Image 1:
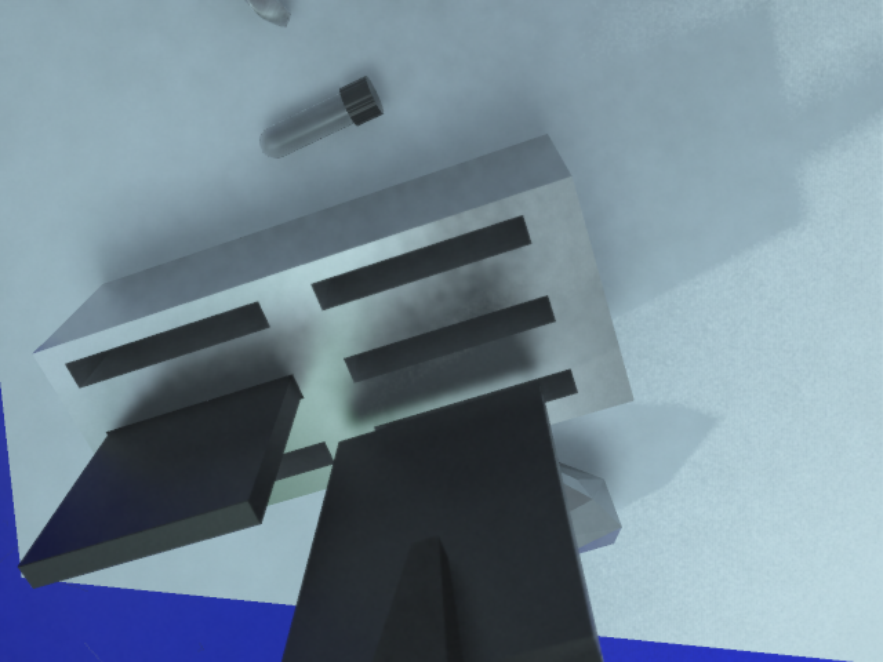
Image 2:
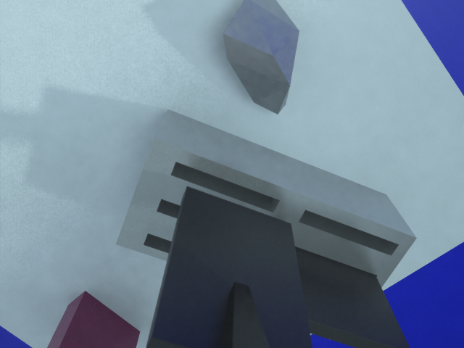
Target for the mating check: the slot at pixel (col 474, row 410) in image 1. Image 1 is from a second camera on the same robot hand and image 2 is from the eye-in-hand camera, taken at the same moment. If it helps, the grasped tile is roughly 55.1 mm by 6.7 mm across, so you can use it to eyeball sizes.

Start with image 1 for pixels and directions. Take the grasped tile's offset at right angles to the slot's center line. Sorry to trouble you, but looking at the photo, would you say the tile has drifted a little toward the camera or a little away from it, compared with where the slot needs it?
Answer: toward

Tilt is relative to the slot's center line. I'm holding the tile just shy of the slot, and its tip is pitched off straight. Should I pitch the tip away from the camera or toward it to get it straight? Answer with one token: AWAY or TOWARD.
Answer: TOWARD
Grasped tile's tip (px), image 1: (440, 422)
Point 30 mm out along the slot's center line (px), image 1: (479, 474)
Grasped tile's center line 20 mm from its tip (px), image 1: (439, 462)
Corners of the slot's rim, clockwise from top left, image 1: (373, 426), (570, 368), (578, 393), (383, 449)
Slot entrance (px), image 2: (225, 187)
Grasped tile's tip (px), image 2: (237, 210)
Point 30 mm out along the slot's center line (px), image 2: (225, 218)
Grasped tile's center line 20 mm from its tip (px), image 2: (237, 234)
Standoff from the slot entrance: 0.94 cm
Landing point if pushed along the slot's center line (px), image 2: (237, 201)
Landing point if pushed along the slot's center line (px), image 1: (440, 404)

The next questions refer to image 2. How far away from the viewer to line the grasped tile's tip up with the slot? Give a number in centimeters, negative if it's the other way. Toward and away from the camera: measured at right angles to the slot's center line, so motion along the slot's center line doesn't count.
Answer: -0.75

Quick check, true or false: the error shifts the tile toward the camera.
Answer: False
